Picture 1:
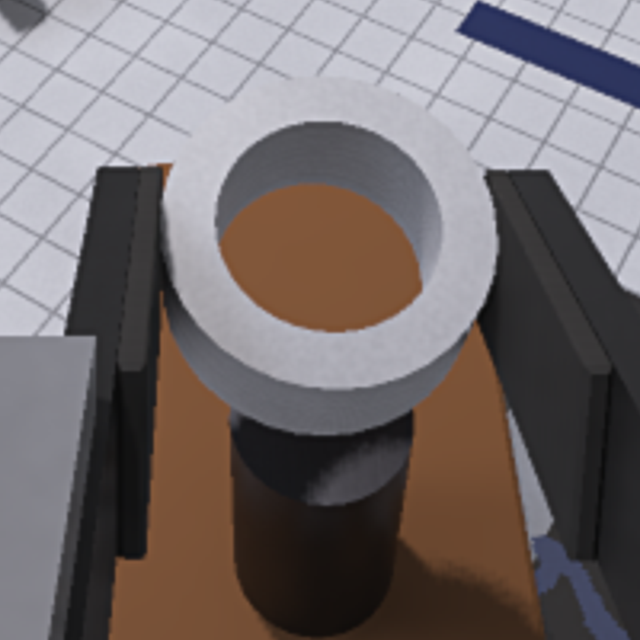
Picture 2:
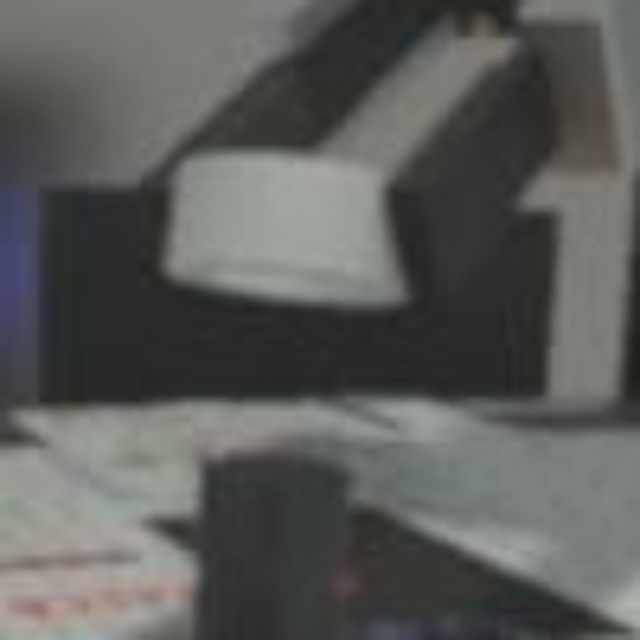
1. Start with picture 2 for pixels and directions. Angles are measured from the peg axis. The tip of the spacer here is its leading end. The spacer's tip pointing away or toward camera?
toward
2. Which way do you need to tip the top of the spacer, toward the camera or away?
toward
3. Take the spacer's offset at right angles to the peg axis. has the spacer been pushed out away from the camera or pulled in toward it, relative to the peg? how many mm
pulled in toward the camera, 1.8 mm
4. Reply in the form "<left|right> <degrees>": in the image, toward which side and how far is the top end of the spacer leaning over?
right 3.8
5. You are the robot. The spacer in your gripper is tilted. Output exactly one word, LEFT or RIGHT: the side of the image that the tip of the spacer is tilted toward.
LEFT
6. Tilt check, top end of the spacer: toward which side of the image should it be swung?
Left
